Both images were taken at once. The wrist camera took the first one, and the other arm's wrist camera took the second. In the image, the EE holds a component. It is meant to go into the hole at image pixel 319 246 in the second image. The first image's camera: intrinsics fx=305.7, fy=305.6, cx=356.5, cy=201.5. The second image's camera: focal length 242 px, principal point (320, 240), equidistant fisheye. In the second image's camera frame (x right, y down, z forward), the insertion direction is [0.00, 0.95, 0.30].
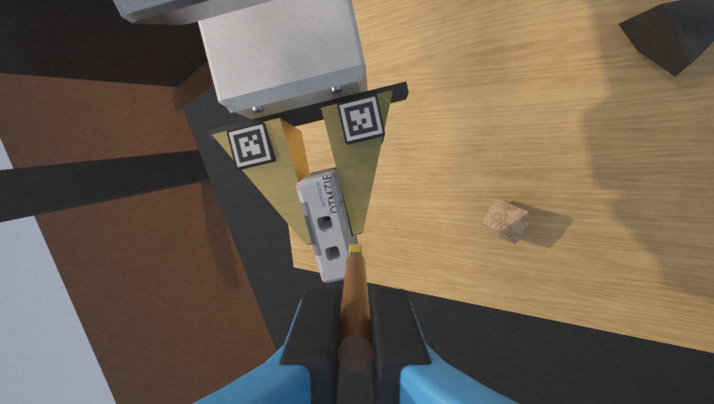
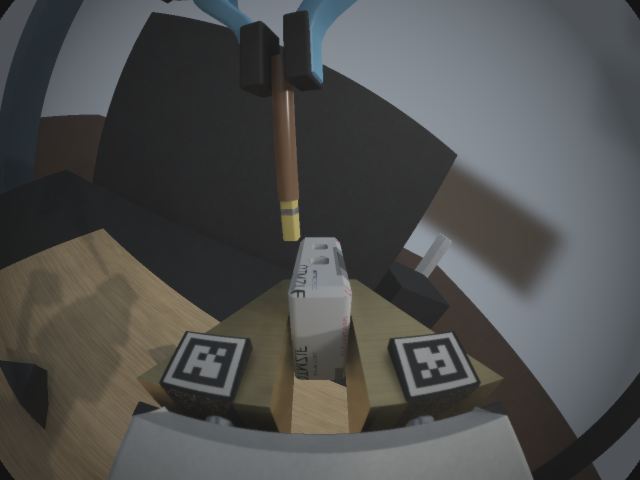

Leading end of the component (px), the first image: (355, 250)
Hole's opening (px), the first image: (332, 253)
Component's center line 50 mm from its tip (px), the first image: (355, 313)
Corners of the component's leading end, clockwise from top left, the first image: (349, 244), (361, 244), (361, 256), (349, 256)
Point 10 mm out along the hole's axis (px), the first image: (330, 262)
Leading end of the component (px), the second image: (291, 238)
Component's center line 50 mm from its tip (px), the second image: (283, 98)
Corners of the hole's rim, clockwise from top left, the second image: (312, 244), (327, 244), (328, 249), (311, 249)
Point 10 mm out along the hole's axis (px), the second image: (319, 220)
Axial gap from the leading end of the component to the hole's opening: 3.2 mm
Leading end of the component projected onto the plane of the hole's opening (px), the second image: (292, 247)
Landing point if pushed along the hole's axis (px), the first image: (355, 247)
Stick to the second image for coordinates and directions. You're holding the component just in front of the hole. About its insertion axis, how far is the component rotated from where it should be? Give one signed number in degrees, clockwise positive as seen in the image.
+13°
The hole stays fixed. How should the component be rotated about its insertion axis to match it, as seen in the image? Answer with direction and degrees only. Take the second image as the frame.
counterclockwise 13 degrees
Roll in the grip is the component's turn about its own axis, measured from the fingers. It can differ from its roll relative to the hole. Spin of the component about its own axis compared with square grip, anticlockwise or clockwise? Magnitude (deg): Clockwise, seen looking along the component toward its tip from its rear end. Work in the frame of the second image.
0°
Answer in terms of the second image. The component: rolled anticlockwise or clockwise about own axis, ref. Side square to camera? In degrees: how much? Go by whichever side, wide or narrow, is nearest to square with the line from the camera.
Can't tell exactly from this view: probably between 28° clockwise and 5° anticlockwise. I'd look again from closer, or from another side.
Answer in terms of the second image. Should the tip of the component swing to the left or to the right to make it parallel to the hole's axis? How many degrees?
Left, 3°
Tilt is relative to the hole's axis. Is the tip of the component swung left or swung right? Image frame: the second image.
It's swung right.
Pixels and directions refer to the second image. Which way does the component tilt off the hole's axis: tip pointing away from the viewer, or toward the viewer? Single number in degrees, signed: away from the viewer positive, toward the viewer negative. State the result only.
2
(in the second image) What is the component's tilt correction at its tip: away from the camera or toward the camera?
The tip needs 2° toward the camera.
